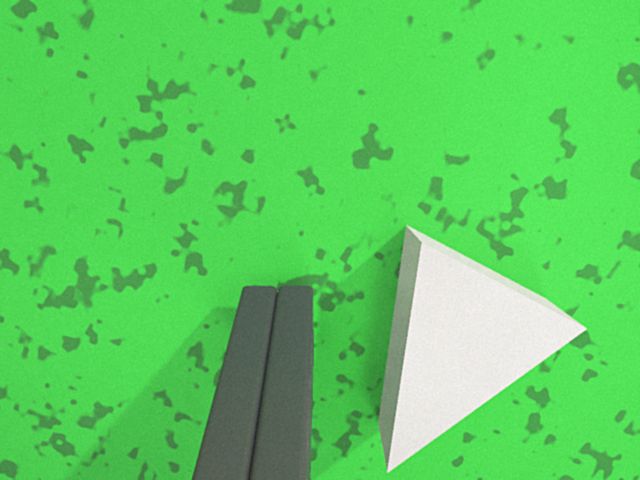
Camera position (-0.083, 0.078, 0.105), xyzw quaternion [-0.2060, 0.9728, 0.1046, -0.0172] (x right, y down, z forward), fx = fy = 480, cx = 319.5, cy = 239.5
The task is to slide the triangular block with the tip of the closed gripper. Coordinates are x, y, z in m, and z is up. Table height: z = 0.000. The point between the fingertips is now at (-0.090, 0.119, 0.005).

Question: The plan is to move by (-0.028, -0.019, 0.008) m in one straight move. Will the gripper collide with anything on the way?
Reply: Yes

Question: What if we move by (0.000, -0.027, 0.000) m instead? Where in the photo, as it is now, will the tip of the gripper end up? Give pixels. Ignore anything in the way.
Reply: (329, 211)
